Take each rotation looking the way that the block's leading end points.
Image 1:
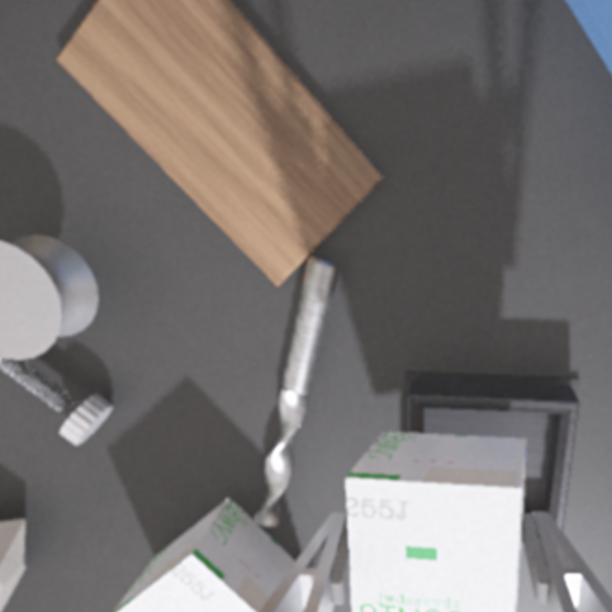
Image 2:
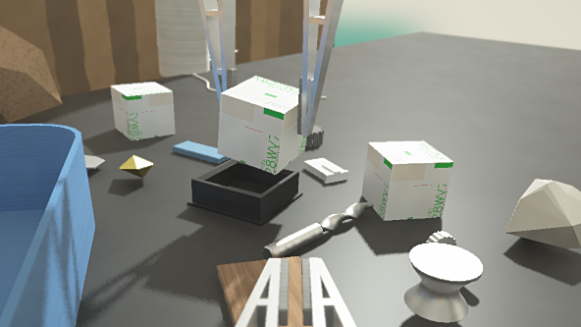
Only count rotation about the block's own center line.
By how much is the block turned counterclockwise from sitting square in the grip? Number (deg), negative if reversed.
0
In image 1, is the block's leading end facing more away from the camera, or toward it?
Away
